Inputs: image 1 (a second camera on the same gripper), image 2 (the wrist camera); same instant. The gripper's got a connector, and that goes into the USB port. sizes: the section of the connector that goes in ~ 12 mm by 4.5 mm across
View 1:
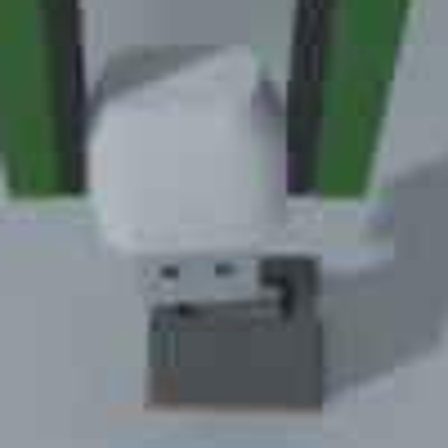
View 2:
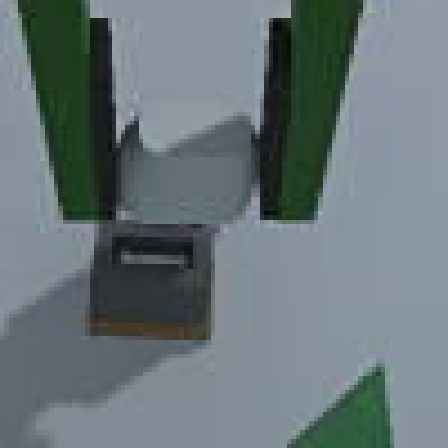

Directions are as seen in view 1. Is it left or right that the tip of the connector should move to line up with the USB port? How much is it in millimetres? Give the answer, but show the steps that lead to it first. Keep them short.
Tip at [201, 286], USB port at [234, 295]
Gap along the axis ≈ 5.2 mm
Pushed straight in, it lands at [202, 311]
Its miss has a component of 32.6 px left
Scale that way ≈ 9.58 px/mm
Offset = 32.6 / 9.58 = 3.4 mm
Answer: Right, 3.4 mm
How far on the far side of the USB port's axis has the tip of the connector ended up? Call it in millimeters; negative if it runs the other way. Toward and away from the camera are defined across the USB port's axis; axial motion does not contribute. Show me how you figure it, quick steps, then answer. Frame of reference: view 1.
View 1: tip at [201, 286], USB port at [234, 295]
View 2: tip at [177, 225], USB port at [153, 251]
Let g be the gap along the axis, d the offset away from view 1's camera, and s the offset to the right in view 1
s ≈ -3.4 mm
In view 1 it looks 1.1 mm out along the axis: 0.52 g + 0.85 d + 0.01 s = 1.1
In view 2 it looks 4.0 mm out along the axis: 0.43 g - 0.9 d - 0.05 s = 4.0
Solving: g = 5.1 mm, d = -1.8 mm
Answer: -1.8
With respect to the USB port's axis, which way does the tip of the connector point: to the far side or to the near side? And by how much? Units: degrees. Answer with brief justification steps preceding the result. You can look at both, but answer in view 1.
Tip at [201, 286]
30 mm back along its center line: [180, 94]
If it were straight, that would be at [193, 111]
The difference has a component of 18.7 px to the far side
At about 8.89 px/mm, that's 18.7 / 8.89 = 2.1 mm
Its back end leans asin(2.1 / 30) = 4° that way, so its tip points to the near side
Answer: Near side, 4°
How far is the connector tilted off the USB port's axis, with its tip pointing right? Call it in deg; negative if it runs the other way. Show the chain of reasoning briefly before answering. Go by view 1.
Tip at [201, 286]
30 mm back along its center line: [180, 94]
If it were straight, that would be at [193, 111]
The difference has a component of 12.3 px left
At about 11.03 px/mm, that's 12.3 / 11.03 = 1.1 mm
Its back end leans asin(1.1 / 30) = 2° that way, so its tip points right
Answer: +2
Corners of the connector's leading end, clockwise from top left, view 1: [143, 270], [259, 265], [260, 301], [142, 306]
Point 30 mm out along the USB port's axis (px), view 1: [231, 127]
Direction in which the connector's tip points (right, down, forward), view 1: [0.07, 0.59, 0.80]
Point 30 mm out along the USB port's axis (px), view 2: [158, 154]
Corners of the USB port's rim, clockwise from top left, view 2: [113, 234], [195, 239], [194, 269], [110, 264]
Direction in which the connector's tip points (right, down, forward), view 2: [-0.07, 0.36, 0.93]
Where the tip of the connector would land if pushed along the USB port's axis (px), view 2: [175, 240]
